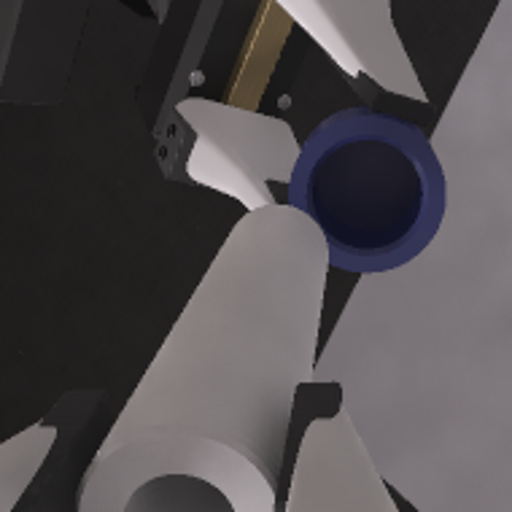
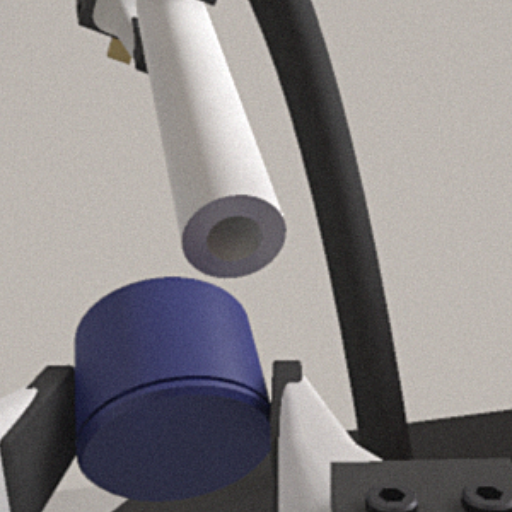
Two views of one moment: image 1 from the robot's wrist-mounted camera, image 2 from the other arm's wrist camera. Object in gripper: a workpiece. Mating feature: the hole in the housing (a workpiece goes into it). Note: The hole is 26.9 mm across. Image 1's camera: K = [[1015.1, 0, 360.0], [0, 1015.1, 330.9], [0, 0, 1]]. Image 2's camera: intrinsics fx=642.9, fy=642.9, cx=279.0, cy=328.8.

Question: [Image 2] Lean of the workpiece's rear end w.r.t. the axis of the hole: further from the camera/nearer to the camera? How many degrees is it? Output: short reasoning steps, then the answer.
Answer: Tip at (234, 239)
50 mm back along its center line: (202, 124)
If it were straight, that would be at (202, 124)
The difference has a component of 0.0 px nearer to the camera
At about 3.32 px/mm, that's 0.0 / 3.32 = 0.0 mm
Its rear end leans asin(0.0 / 50) = 0° that way
=> 0°
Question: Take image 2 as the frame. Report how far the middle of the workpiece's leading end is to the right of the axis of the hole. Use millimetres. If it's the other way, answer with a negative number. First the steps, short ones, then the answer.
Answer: Tip at (234, 239), hole at (164, 341)
Gap along the axis ≈ 13.9 mm
Pushed straight in, it lands at (246, 281)
Its miss has a component of 92.0 px to the right
Scale that way ≈ 4.66 px/mm
Offset = 92.0 / 4.66 = 19.7 mm
=> 19.7
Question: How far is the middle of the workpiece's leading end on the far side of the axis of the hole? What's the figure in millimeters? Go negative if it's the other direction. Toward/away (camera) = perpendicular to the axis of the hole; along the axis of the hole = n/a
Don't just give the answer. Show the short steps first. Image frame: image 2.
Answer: Tip at (234, 239), hole at (164, 341)
Gap along the axis ≈ 13.9 mm
Pushed straight in, it lands at (246, 281)
Its miss has a component of 43.0 px nearer to the camera
Scale that way ≈ 3.22 px/mm
Offset = 43.0 / 3.22 = 13.4 mm
=> -13.4
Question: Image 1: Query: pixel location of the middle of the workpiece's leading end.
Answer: (277, 254)
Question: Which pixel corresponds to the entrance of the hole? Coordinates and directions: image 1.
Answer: (367, 196)
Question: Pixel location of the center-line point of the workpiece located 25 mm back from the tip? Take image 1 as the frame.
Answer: (267, 281)
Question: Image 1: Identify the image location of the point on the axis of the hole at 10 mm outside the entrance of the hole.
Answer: (367, 203)
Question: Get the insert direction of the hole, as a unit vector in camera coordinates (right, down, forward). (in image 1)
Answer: [0.00, -0.30, 0.95]
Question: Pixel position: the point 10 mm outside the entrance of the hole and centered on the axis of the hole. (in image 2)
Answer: (160, 309)
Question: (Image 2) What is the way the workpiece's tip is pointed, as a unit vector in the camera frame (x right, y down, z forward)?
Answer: [0.22, 0.72, -0.65]
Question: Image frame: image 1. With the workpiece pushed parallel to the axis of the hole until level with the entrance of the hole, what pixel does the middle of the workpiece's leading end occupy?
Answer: (282, 241)
